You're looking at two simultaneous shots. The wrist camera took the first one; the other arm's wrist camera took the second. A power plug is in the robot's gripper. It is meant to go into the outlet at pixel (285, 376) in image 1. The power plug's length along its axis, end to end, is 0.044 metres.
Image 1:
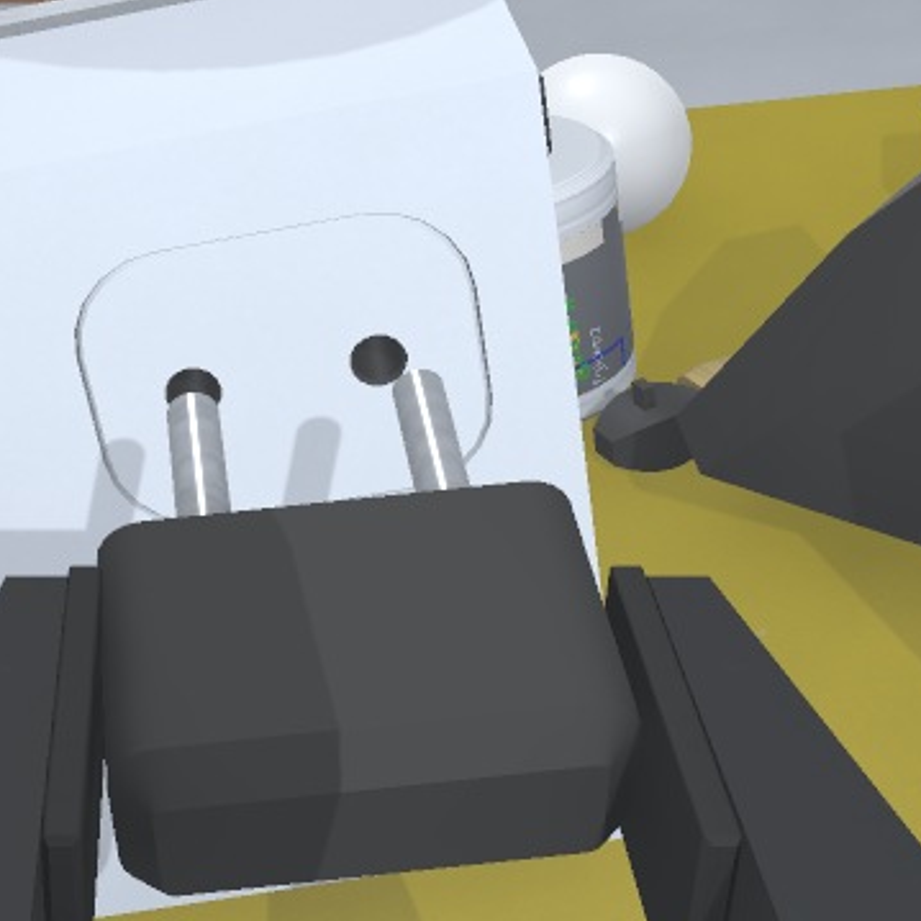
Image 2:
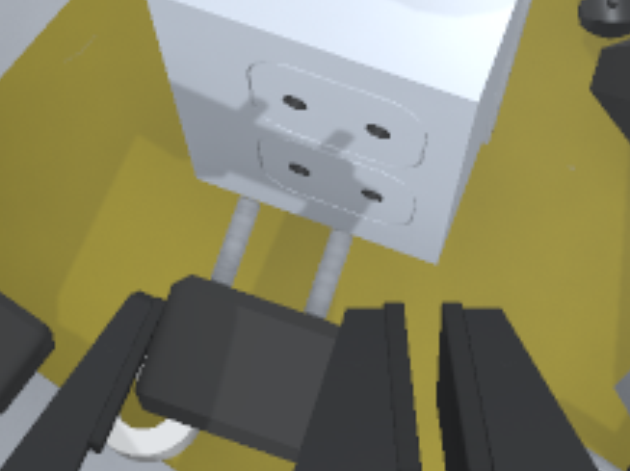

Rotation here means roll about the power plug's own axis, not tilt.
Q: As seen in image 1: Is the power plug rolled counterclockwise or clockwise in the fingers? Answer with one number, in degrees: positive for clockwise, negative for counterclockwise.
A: -4
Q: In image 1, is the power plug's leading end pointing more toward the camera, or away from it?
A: Away
